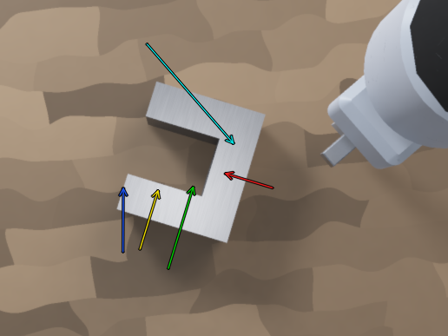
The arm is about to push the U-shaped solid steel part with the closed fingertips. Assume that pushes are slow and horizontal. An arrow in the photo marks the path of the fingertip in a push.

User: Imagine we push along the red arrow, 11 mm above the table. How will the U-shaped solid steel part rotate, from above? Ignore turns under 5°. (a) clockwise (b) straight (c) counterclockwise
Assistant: b
